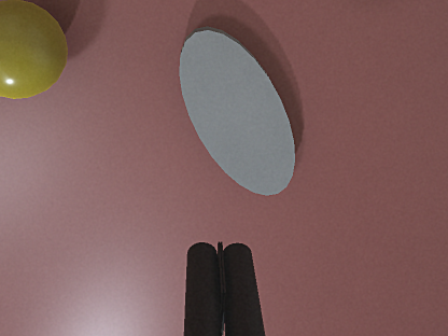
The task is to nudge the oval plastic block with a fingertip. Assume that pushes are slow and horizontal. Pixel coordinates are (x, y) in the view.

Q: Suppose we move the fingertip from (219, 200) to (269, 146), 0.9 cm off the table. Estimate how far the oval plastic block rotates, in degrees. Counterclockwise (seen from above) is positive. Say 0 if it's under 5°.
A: 29
